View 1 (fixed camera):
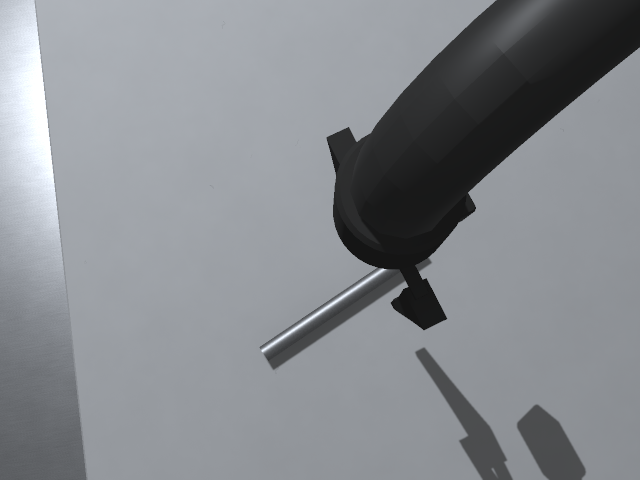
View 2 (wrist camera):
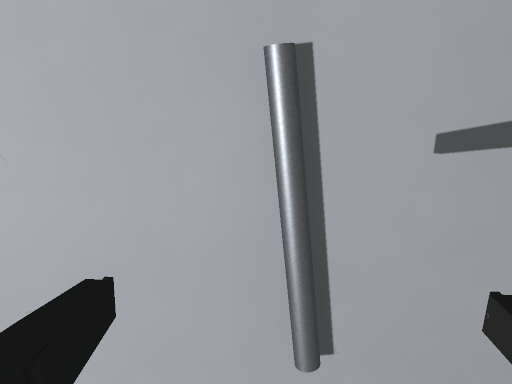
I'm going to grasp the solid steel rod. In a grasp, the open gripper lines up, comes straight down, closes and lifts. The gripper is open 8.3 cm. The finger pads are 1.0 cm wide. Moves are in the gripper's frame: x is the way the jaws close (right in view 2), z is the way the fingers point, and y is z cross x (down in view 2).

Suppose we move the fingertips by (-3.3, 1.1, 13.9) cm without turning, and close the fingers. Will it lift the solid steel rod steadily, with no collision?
No

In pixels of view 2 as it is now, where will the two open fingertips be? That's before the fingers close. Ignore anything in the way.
(146, 186) and (291, 191)

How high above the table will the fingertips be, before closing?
0.6 cm

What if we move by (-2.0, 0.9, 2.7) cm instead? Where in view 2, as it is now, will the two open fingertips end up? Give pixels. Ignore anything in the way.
(83, 276) and (363, 286)
